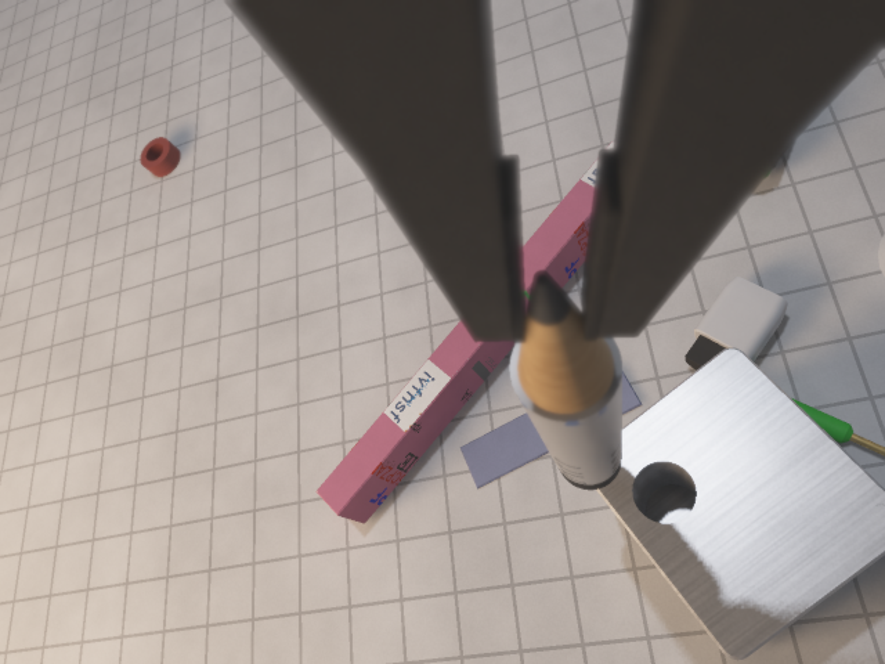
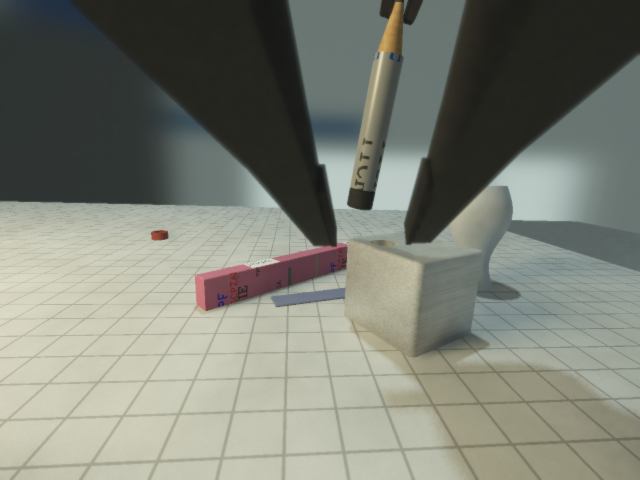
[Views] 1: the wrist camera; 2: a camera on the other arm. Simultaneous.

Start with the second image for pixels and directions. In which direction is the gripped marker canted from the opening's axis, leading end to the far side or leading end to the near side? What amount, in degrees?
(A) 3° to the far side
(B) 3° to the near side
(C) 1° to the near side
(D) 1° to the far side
A

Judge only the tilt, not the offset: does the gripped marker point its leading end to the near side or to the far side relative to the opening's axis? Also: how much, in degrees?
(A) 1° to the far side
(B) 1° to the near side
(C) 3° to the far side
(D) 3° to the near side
C

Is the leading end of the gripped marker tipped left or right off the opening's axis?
left

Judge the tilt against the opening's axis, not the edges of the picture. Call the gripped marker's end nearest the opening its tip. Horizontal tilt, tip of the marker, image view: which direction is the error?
Left
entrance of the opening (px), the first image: [663, 491]
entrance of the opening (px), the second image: [383, 242]
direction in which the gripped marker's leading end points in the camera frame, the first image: [0.23, 0.32, 0.92]
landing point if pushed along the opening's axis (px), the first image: [602, 474]
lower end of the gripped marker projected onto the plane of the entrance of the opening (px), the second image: [357, 239]
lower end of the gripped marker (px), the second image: [359, 207]
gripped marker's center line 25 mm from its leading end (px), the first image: [585, 443]
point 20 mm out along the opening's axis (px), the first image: [658, 479]
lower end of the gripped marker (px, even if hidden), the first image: [589, 458]
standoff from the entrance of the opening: 23.8 mm

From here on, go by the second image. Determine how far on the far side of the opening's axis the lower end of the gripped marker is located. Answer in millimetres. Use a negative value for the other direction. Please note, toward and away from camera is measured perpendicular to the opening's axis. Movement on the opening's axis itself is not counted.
3.9

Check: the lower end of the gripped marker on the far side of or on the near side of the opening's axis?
far side
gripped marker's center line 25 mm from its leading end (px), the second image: [366, 172]

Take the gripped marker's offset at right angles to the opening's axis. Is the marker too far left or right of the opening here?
left

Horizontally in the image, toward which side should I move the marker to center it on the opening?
The right.

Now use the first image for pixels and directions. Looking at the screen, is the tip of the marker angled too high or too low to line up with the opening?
Too high

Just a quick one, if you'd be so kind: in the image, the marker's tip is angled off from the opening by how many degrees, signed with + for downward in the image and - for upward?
-4°
